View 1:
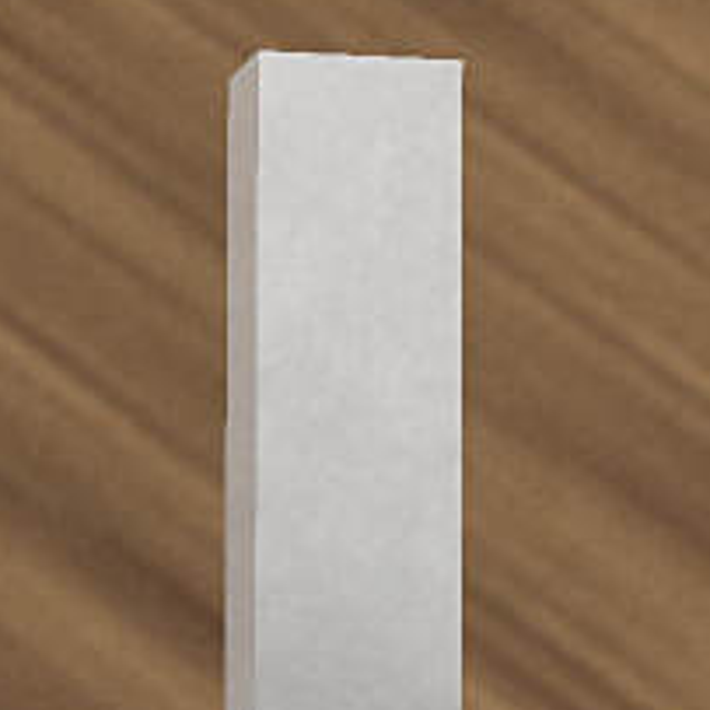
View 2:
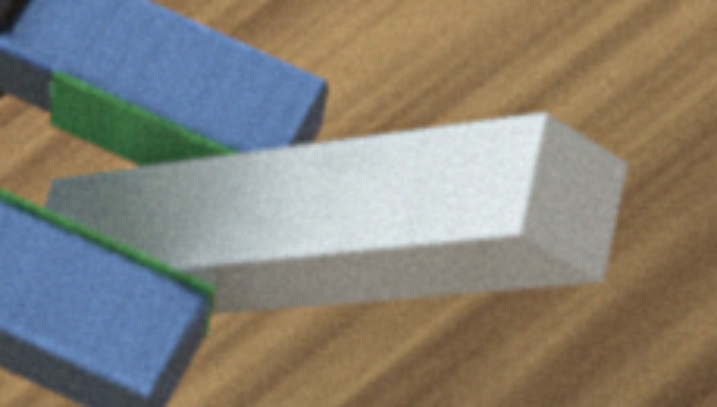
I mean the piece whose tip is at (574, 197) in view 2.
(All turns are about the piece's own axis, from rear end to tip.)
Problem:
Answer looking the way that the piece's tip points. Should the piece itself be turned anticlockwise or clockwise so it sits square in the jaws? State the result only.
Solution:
anticlockwise
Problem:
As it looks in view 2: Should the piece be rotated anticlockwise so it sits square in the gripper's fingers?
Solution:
no
